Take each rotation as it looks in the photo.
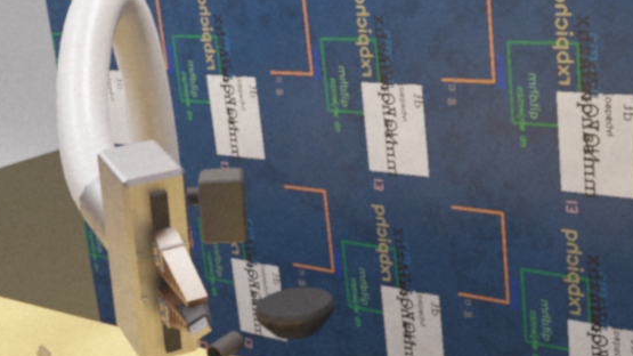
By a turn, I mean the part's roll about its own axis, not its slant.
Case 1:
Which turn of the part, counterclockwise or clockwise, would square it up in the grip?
Clockwise
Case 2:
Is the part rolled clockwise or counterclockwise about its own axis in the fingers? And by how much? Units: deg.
28.4° counterclockwise
